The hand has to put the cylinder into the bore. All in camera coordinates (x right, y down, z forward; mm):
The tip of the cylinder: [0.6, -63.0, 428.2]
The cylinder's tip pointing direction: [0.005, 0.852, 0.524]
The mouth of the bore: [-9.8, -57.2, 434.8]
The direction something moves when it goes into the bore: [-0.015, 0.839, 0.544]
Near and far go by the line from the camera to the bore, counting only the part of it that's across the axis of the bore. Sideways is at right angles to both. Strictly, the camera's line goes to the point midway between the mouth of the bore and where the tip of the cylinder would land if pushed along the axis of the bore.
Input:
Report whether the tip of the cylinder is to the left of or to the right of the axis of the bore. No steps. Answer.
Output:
right
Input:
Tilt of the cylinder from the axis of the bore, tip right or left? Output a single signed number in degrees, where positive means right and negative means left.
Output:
1
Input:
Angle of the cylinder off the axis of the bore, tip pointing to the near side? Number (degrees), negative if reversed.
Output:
1
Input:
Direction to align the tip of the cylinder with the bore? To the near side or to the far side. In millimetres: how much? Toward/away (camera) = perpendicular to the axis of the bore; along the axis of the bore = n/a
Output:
far side, 2 mm
